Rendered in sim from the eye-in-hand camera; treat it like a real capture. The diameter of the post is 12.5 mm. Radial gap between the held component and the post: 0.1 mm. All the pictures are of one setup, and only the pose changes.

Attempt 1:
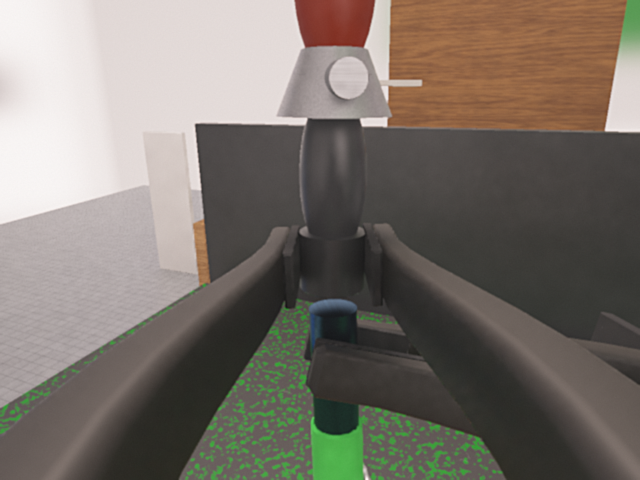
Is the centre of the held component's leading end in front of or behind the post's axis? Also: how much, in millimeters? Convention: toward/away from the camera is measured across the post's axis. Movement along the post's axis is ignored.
4.7 mm behind
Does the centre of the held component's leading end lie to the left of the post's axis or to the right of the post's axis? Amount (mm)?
0.0 mm
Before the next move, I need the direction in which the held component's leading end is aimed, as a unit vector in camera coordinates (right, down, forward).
[0.00, 0.96, 0.28]

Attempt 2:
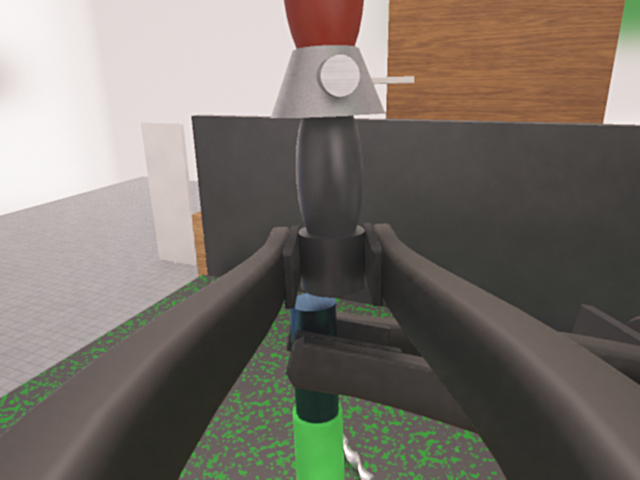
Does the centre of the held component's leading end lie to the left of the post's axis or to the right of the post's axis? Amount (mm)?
5.6 mm right
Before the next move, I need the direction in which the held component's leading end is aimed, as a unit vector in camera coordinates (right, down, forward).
[0.04, 0.96, 0.26]

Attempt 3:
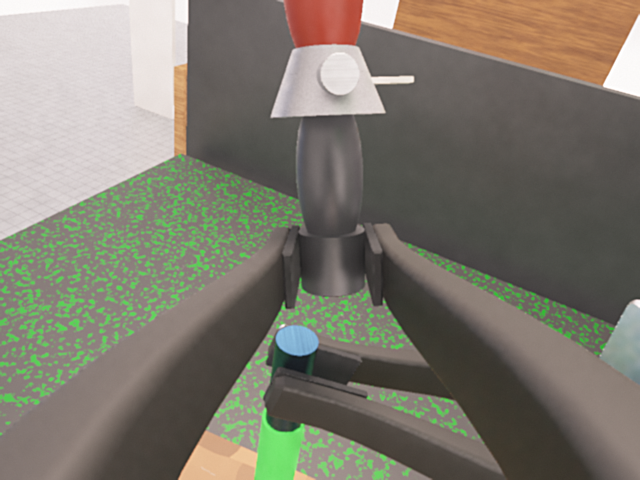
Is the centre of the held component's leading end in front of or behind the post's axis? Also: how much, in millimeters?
1.6 mm in front
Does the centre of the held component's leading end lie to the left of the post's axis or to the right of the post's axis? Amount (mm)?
7.1 mm right
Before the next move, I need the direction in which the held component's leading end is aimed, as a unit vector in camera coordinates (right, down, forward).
[0.04, 0.97, 0.24]

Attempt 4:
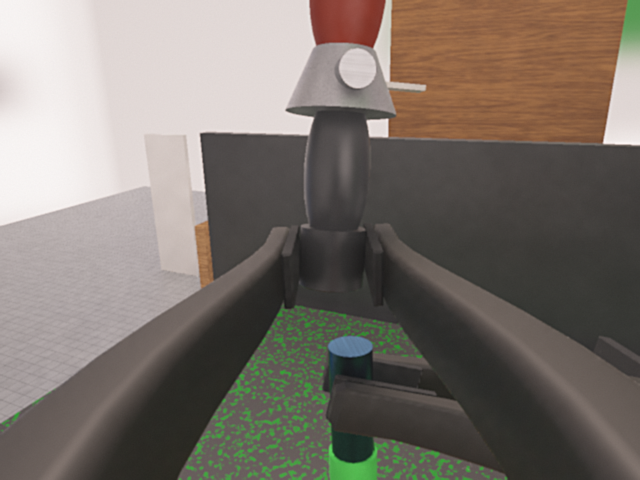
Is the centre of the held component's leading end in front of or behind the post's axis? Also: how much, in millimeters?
3.6 mm in front
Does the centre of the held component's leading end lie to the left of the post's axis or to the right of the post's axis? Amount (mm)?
4.9 mm left
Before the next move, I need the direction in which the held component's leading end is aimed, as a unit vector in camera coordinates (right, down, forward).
[-0.05, 0.99, 0.14]

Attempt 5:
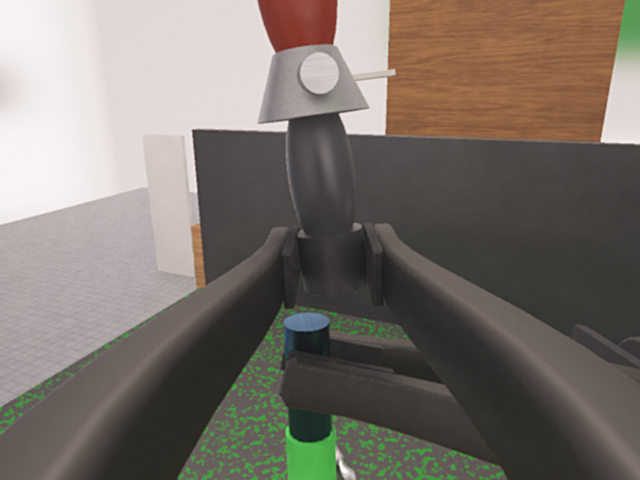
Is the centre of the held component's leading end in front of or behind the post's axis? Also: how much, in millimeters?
1.0 mm in front
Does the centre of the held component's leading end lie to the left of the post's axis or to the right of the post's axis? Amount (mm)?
8.2 mm right
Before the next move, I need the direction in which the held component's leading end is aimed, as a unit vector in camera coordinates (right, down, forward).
[0.13, 0.97, 0.22]

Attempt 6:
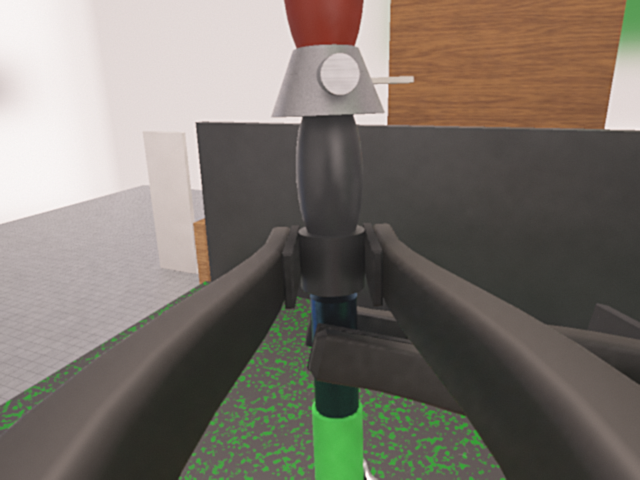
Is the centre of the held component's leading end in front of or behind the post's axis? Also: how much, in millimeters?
0.0 mm
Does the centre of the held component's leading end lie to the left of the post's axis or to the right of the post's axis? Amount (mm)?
0.0 mm
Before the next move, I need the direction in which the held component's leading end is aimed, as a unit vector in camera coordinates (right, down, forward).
[0.04, 0.97, 0.24]

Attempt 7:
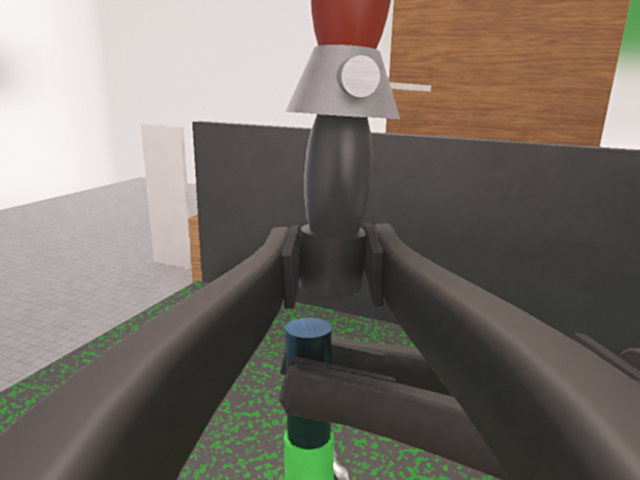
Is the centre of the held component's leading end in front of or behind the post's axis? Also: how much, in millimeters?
1.4 mm behind
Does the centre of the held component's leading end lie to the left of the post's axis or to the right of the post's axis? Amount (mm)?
5.8 mm right
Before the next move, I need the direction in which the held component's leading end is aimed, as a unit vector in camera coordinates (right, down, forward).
[-0.06, 0.97, 0.25]

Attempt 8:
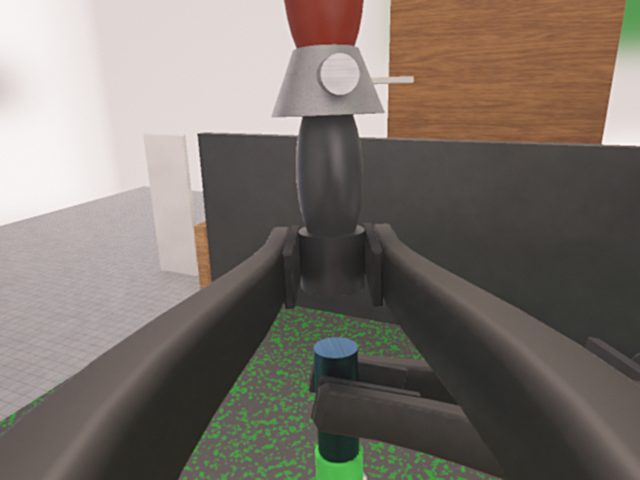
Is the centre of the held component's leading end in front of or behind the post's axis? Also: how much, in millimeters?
3.5 mm in front
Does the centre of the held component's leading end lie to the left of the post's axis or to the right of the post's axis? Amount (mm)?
0.1 mm left
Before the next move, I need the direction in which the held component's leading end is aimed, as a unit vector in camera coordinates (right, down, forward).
[0.04, 0.97, 0.24]
